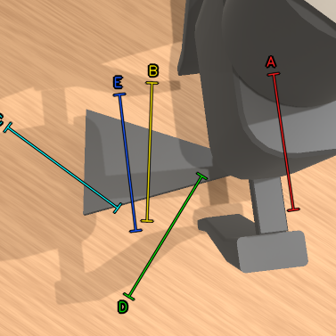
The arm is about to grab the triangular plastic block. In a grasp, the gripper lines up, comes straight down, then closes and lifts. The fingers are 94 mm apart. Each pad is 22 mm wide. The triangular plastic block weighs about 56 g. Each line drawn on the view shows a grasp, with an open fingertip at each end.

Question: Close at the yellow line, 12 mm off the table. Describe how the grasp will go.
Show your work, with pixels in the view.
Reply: Open fingertips: (147, 221) and (152, 82)
Way in: clear.
The fingers overlap it by 3 mm from their tips.
Width at the pads: 50 mm
Once gripped, the pads press on it about 15° from head-on.
Weight: about 56 g
Center of mass: (143, 164), 4 mm horizontally from the middle of where it's gripped
The pads can hold that.
Answer: It's held firmly, and lifts cleanly.
